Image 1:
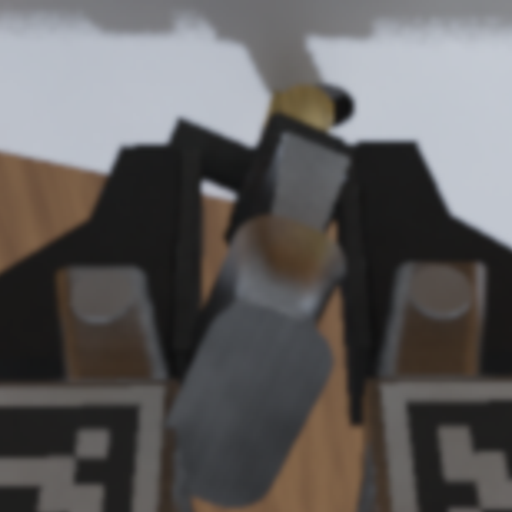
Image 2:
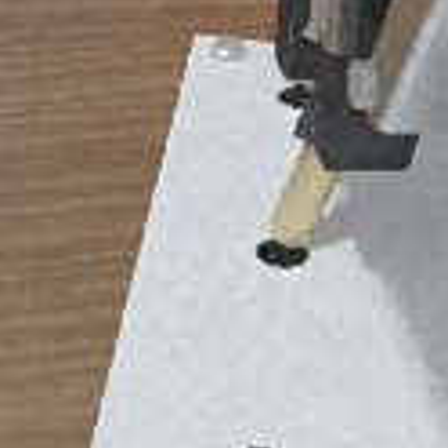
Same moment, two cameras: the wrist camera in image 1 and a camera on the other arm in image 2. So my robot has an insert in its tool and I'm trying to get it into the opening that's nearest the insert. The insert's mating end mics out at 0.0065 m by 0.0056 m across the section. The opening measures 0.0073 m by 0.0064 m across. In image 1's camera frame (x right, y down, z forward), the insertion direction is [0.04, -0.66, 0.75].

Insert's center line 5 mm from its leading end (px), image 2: (302, 200)

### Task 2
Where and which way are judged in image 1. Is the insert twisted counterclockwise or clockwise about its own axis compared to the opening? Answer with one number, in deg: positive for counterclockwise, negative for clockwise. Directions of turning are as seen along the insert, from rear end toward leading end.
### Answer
-5

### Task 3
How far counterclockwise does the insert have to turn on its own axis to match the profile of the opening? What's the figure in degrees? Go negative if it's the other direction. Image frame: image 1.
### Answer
5
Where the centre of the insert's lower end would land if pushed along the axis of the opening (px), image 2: (284, 243)
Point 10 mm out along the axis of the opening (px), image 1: (324, 179)
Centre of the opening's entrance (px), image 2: (282, 253)
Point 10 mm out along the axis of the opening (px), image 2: (290, 181)
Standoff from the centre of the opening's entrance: 1.1 mm
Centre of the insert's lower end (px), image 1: (305, 108)
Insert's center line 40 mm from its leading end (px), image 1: (258, 331)
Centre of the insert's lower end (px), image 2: (285, 236)

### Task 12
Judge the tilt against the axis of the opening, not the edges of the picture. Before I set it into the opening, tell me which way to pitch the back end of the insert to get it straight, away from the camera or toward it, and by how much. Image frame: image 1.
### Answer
Away from the camera by 20°

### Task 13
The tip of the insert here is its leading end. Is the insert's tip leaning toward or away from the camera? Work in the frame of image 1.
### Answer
It's leaning away from the camera.

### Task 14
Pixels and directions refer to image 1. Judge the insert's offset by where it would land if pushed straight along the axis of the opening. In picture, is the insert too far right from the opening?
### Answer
No

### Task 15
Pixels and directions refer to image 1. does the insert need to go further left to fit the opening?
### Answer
no
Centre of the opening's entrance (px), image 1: (323, 106)
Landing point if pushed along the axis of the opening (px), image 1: (305, 101)

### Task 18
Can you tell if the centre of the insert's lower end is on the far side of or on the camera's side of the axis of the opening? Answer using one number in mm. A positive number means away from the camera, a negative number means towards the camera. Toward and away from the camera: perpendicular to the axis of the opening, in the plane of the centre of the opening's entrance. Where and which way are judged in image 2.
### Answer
2.0
